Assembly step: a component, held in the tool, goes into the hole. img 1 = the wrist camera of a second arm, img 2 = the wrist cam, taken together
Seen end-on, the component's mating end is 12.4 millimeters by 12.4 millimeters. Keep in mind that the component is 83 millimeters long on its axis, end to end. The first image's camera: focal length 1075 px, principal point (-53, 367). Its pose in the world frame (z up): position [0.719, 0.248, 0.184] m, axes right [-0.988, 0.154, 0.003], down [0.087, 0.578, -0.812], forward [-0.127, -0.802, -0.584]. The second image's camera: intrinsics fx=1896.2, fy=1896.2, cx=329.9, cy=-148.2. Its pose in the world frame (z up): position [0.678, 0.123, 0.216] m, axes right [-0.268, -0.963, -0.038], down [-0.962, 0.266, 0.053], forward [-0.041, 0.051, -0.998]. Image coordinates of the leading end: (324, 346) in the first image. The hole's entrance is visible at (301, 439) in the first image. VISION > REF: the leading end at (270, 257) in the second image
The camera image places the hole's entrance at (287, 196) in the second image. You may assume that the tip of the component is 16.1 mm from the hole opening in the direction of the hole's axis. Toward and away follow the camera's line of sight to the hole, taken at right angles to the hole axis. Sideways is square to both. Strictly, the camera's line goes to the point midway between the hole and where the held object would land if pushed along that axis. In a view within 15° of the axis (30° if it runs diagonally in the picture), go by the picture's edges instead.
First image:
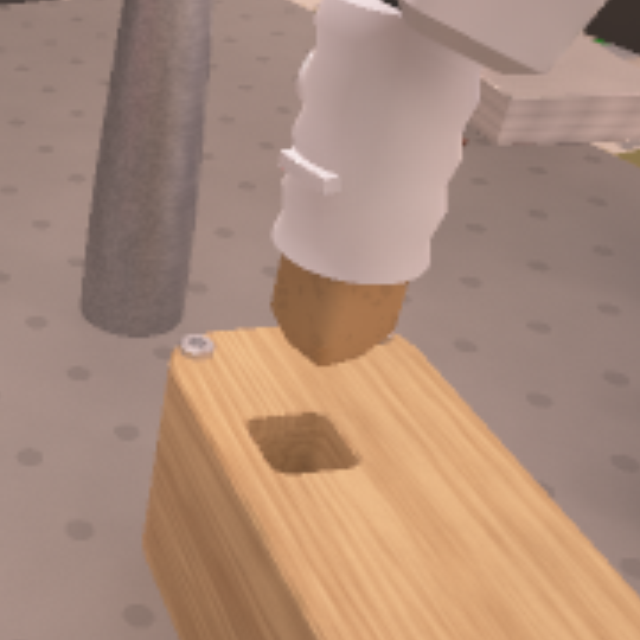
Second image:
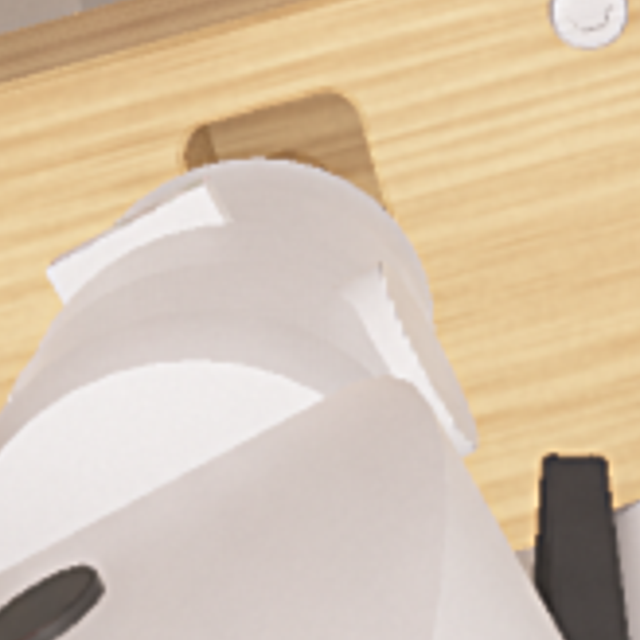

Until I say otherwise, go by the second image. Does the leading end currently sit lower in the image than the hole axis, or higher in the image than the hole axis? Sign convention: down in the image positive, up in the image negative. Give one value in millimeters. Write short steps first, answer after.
Leading end at (270, 257), hole at (287, 196)
Gap along the axis ≈ 16.1 mm
Pushed straight in, it lands at (286, 195)
Its miss has a component of 1.4 px up in the image
Scale that way ≈ 14.3 px/mm
Offset = 1.4 / 14.3 = 0.1 mm
So: -0.1
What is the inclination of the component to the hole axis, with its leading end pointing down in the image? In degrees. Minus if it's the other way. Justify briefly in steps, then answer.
Leading end at (270, 257)
30 mm back along its center line: (227, 434)
If it were straight, that would be at (224, 434)
The difference has a component of 0.4 px up in the image
At about 21.86 px/mm, that's 0.4 / 21.86 = 0.0 mm
Its tail end leans asin(0.0 / 30) = 0° that way
So: 0
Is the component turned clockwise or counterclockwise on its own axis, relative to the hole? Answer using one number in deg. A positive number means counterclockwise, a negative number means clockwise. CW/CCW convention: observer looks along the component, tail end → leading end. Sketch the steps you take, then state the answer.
Across its leading end, its midline runs from (216, 286) to (325, 227)
Matched to the hole, that would run from (210, 273) to (331, 240)
So it's rolled about 14° counterclockwise
So: 14
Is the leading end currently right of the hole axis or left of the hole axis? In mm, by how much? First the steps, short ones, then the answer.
Leading end at (270, 257), hole at (287, 196)
Gap along the axis ≈ 16.1 mm
Pushed straight in, it lands at (286, 195)
Its miss has a component of 0.5 px left
Scale that way ≈ 14.43 px/mm
Offset = 0.5 / 14.43 = 0.0 mm
So: 0.0 mm
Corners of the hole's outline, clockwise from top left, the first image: (241, 416), (323, 408), (363, 464), (276, 473)
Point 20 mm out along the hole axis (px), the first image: (331, 321)
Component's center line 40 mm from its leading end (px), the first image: (398, 49)
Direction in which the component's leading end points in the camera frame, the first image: [0.00, 0.81, 0.58]
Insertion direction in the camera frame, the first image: [0.00, 0.81, 0.58]
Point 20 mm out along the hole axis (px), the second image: (266, 276)
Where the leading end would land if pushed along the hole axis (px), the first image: (300, 440)
